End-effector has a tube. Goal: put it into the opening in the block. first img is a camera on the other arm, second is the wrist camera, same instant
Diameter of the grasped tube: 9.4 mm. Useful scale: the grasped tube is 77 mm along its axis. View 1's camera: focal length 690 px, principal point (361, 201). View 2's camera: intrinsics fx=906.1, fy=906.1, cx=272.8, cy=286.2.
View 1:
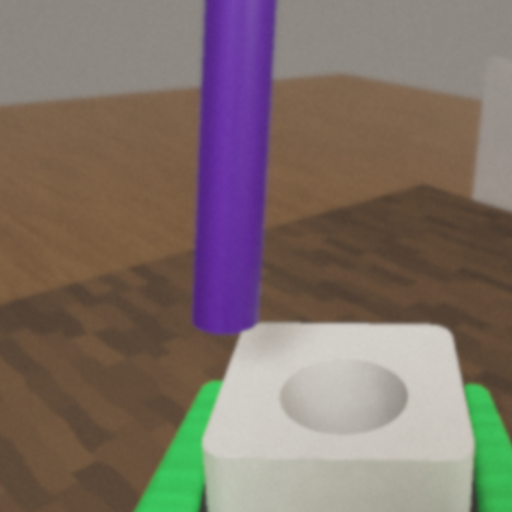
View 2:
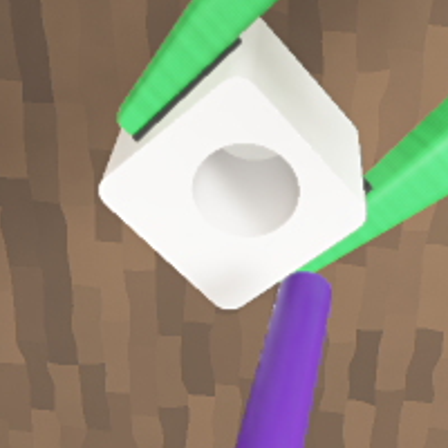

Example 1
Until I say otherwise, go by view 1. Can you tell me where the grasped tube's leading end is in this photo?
(225, 320)
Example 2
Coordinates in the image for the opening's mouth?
(344, 393)
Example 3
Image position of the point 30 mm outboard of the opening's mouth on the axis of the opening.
(343, 203)
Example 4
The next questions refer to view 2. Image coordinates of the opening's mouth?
(245, 191)
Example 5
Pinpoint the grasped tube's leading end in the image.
(305, 292)
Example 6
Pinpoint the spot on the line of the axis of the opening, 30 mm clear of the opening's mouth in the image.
(234, 291)
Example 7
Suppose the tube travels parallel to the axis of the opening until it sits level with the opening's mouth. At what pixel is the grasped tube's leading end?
(305, 255)
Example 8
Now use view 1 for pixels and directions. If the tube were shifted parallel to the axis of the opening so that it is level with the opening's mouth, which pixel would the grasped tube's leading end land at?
(229, 390)
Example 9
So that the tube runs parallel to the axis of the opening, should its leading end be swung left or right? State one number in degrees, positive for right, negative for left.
6
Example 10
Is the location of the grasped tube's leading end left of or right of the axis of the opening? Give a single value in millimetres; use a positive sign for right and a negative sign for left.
-16.9
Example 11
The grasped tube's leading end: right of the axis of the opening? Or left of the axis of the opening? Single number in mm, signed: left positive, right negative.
16.9
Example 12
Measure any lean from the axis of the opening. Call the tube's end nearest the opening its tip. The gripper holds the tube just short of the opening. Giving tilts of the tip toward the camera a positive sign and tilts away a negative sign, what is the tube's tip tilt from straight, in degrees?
+6°
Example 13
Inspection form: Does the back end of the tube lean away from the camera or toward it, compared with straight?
The back end leans 6° away from the camera.
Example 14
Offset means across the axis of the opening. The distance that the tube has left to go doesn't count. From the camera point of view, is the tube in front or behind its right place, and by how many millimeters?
Behind, 2.8 mm
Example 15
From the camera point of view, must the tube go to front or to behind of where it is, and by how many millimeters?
To front, 2.8 mm
